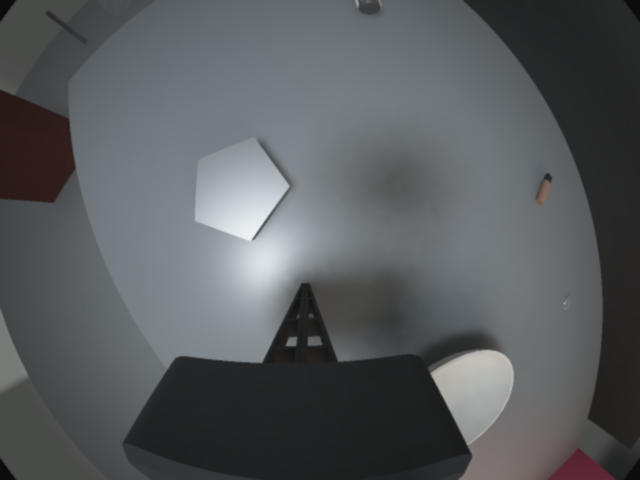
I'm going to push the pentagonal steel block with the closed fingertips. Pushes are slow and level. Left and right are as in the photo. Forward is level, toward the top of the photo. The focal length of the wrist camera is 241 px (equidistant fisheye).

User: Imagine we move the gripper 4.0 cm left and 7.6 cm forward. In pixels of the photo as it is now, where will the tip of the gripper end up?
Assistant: (252, 188)

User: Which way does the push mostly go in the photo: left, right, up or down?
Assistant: up

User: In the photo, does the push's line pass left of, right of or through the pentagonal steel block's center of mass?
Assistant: Right of it

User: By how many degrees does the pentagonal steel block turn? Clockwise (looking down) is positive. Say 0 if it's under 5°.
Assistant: -17
